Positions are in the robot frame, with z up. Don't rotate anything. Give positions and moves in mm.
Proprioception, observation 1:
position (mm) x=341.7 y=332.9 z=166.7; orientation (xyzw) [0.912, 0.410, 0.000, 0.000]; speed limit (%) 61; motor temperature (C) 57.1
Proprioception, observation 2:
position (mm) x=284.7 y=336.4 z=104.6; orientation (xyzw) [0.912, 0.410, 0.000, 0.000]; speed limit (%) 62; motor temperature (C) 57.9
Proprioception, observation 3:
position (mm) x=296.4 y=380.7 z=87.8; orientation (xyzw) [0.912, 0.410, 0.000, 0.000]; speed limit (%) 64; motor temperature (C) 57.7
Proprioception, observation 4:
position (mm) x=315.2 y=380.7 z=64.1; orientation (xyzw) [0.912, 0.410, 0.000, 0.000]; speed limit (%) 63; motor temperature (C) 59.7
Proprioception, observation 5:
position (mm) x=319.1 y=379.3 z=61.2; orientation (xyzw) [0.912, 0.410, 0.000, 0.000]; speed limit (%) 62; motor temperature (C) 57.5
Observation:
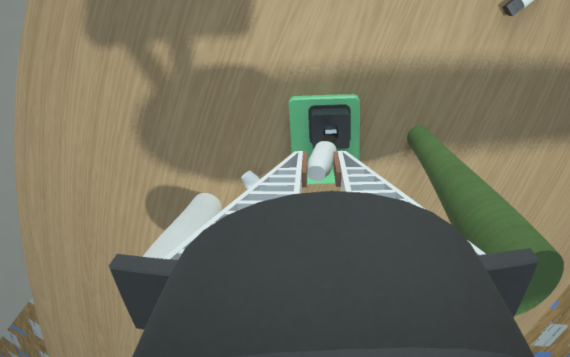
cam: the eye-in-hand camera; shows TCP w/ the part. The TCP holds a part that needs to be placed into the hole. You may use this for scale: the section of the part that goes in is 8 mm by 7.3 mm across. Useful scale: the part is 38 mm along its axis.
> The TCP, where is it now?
x=319.1 y=379.3 z=61.2

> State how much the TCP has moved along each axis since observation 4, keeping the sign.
x=3.9 y=-1.4 z=-2.9

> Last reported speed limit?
62%
